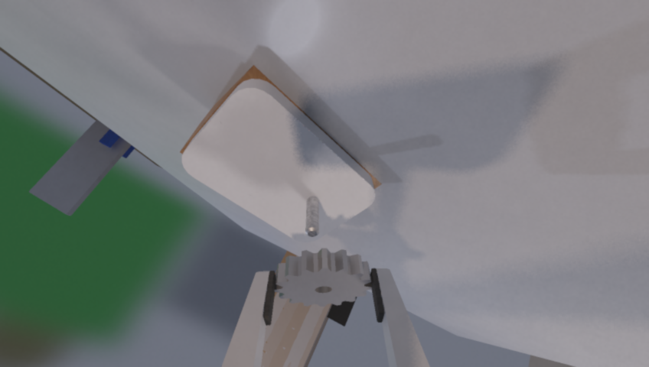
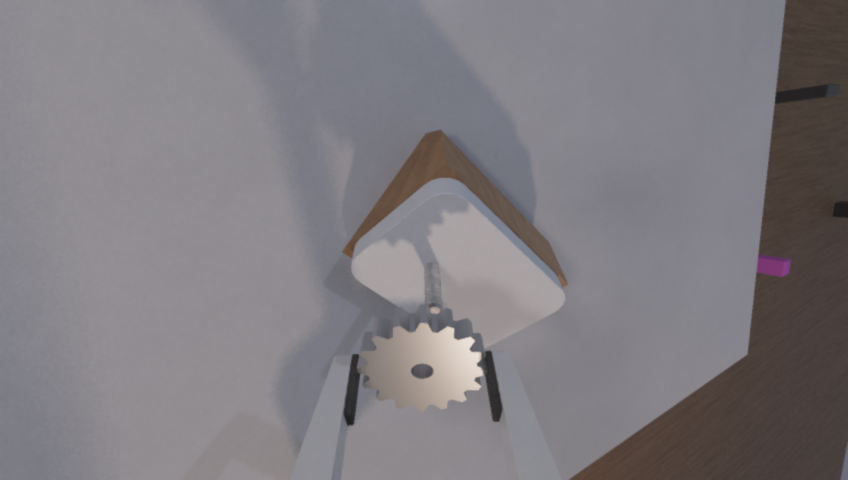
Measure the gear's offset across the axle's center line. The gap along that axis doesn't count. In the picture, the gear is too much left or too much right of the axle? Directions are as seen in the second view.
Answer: Too much left

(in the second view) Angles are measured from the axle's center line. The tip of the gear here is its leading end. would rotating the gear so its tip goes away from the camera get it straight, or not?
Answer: no

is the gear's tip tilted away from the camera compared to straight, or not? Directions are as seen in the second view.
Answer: yes

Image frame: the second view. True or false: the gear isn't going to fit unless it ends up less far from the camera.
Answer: False
